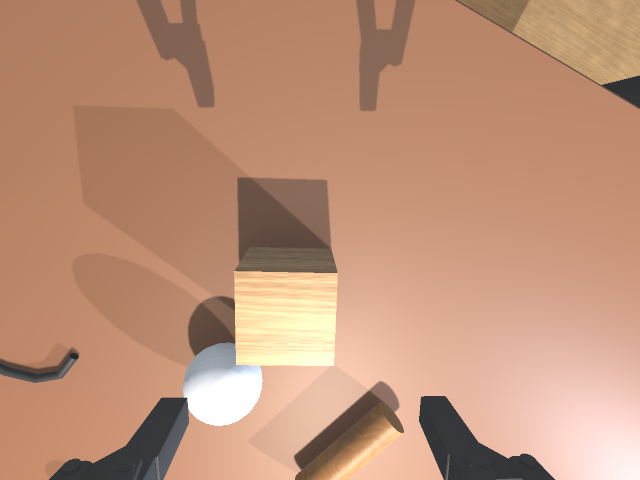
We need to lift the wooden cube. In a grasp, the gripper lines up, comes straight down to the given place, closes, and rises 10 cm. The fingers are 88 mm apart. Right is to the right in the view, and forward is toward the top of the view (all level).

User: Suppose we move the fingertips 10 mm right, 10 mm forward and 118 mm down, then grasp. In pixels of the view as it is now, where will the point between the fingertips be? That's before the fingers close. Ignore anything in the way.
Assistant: (320, 281)

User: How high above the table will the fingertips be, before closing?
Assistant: 32 mm

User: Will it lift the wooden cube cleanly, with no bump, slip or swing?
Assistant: No.
